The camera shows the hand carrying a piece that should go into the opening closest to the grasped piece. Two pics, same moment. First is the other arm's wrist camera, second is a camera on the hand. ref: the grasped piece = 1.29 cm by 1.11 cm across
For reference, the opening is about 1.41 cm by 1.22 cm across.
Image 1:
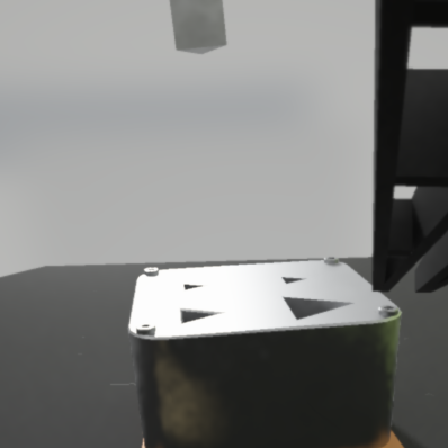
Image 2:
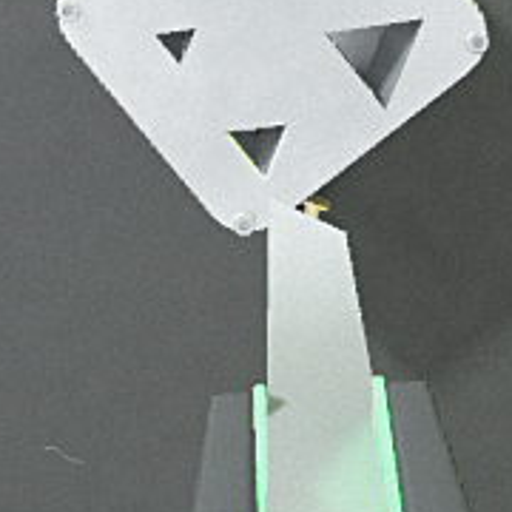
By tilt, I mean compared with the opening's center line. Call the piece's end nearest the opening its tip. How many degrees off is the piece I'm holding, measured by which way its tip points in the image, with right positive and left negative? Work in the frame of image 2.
4°

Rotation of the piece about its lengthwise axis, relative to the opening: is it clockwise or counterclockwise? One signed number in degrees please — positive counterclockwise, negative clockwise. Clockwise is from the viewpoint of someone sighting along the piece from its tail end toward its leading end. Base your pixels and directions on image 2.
-33

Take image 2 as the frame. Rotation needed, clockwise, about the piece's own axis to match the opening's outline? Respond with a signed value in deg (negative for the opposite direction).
-33

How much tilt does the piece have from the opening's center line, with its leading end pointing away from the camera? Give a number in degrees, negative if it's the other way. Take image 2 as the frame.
1

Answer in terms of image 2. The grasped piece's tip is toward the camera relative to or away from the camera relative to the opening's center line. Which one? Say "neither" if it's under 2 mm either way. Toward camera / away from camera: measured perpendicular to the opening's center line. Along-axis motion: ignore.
toward

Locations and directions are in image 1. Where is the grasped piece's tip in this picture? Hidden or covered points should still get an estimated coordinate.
[201, 49]

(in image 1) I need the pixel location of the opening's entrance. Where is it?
[195, 314]

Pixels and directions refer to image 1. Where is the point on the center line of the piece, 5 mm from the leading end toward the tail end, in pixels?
[198, 27]

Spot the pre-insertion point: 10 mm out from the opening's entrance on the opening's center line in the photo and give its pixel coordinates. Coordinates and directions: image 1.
[193, 281]

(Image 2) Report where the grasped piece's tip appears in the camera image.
[297, 236]

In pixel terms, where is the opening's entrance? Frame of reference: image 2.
[260, 146]

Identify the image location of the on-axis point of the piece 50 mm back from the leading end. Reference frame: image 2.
[310, 467]

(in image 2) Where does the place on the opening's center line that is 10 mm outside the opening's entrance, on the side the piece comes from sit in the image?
[263, 161]

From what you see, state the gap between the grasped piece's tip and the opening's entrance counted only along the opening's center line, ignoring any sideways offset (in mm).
68 mm

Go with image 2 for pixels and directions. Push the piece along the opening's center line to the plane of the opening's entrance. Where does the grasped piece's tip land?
[266, 105]

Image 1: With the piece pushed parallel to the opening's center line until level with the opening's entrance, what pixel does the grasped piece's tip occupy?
[217, 306]
